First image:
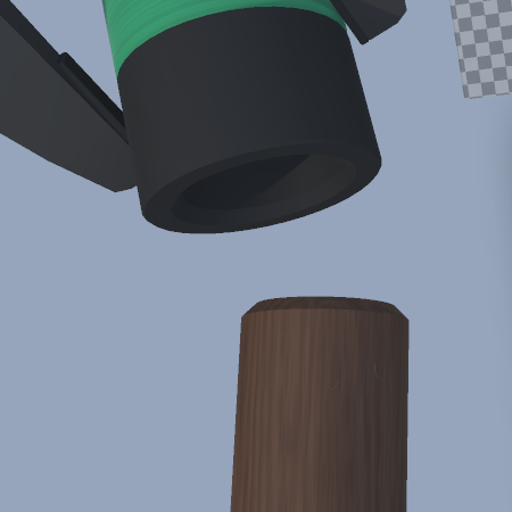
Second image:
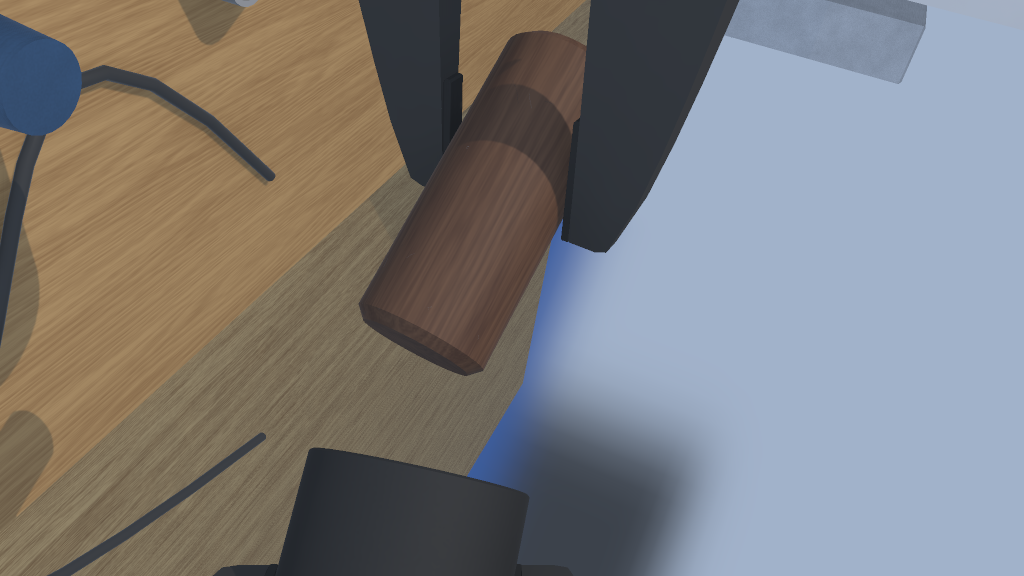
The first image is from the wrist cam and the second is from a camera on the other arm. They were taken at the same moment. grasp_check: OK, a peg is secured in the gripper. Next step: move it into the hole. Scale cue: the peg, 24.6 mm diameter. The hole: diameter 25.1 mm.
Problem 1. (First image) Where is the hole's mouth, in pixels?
x=265, y=192
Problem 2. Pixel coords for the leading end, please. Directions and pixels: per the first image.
x=326, y=306
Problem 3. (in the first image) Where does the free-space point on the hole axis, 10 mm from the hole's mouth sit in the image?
x=279, y=252
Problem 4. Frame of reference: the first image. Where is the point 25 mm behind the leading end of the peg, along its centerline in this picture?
x=320, y=482
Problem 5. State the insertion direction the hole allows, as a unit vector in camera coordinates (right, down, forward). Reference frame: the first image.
[-0.26, -0.92, 0.29]
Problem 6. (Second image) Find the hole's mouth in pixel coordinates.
x=420, y=472
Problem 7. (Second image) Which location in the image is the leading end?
x=415, y=347
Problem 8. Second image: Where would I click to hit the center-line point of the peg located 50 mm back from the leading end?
x=544, y=112
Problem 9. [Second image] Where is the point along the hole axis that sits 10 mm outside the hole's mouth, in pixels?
x=433, y=414
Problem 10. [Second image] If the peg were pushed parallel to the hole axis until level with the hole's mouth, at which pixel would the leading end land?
x=387, y=465
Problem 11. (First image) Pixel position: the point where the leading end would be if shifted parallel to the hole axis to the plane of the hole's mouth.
x=295, y=179
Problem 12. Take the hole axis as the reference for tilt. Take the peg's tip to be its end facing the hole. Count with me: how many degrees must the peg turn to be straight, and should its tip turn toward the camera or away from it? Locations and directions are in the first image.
4 degrees, away from the camera.
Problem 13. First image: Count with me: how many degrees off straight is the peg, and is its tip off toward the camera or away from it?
4 degrees, toward the camera.
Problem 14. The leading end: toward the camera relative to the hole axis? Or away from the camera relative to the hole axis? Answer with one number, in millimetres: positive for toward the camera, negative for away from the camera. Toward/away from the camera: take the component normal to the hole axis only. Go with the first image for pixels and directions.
2.8
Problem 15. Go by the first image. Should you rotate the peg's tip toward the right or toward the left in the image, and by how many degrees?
Toward the left, 15°
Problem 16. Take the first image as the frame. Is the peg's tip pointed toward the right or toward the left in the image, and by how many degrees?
Toward the right, 15°
